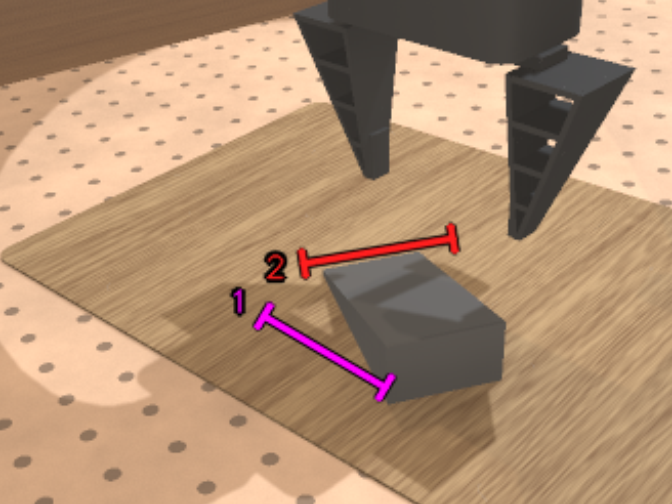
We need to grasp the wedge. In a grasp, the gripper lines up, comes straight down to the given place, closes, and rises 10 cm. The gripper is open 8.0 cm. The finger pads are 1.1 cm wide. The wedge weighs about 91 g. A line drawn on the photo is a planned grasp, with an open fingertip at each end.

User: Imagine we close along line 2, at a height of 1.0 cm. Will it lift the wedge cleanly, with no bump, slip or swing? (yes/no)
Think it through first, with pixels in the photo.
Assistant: Open fingertips: (303, 263) and (452, 238)
Way in: clear.
Between the pads: nothing. They close 0.5 cm short of it.
Answer: no
